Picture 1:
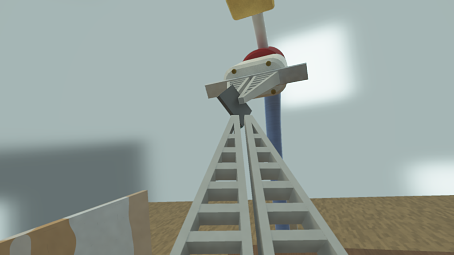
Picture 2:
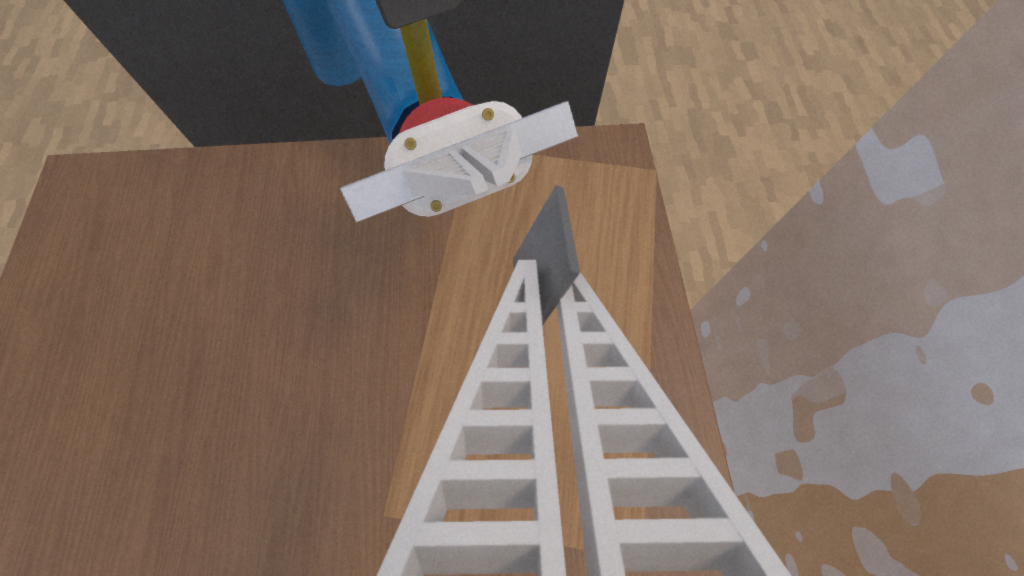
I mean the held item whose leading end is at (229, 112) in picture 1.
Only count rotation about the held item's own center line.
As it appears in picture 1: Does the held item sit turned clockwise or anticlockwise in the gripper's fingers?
Anticlockwise
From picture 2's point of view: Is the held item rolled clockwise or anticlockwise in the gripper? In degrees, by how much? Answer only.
Clockwise, 24.5°
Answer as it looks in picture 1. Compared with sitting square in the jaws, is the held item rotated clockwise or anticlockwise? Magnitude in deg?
Anticlockwise, 24.5°
